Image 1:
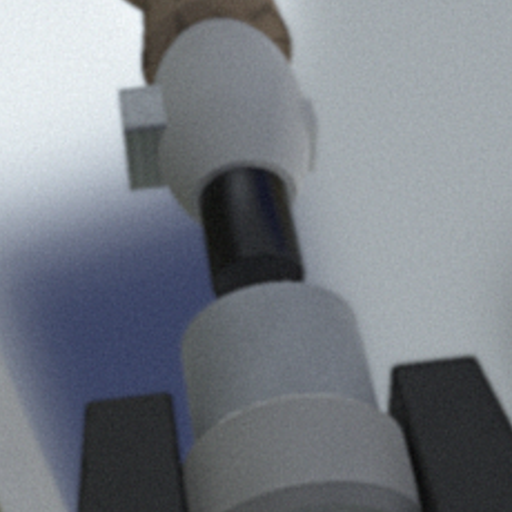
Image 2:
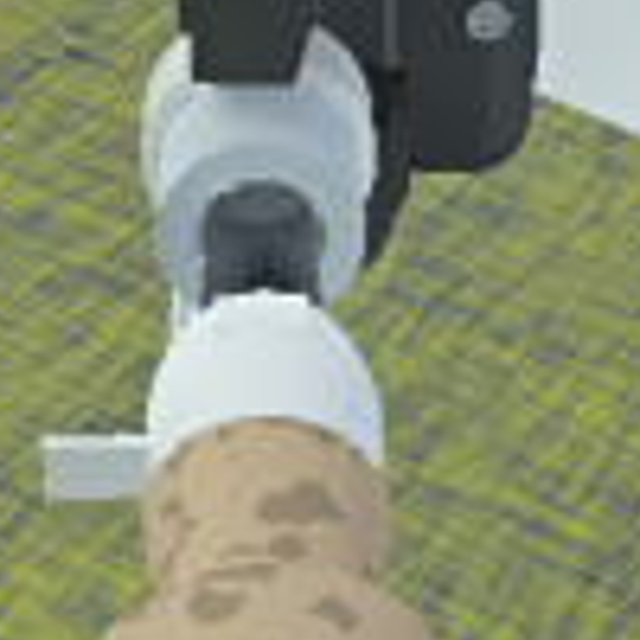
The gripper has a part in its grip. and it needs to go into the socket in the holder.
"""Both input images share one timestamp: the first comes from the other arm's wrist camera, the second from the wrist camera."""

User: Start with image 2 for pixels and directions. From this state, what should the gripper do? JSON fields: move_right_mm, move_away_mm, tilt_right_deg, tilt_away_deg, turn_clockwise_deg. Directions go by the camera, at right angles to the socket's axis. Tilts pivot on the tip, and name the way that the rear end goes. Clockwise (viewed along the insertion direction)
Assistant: {"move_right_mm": 0.0, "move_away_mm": 0.0, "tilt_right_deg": 0, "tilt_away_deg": 0, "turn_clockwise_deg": 0}
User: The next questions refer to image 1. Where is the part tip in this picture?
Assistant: (259, 284)
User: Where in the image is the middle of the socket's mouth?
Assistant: (269, 340)
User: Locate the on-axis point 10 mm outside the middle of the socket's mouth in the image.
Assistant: (255, 263)
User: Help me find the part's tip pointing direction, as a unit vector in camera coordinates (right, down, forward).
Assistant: [0.11, 0.83, -0.55]
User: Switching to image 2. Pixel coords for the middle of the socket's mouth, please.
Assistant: (260, 238)
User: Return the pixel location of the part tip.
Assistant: (260, 281)
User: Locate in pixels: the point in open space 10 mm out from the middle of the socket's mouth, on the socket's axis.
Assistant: (261, 298)
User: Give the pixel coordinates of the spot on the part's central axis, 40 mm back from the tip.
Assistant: (266, 571)
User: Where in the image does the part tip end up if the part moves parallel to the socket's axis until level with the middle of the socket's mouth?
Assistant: (260, 238)
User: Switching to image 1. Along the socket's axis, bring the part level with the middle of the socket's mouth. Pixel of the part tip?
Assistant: (269, 340)
